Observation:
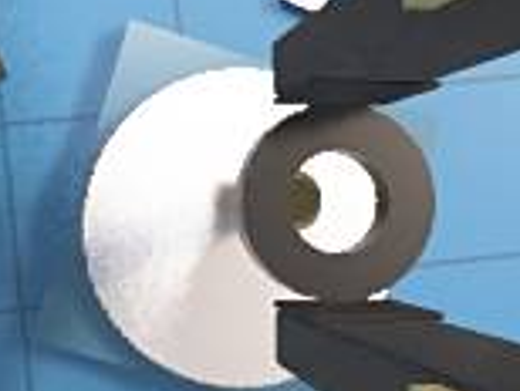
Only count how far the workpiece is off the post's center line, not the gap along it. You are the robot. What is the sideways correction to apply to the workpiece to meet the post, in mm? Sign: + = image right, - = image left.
-4.5 mm
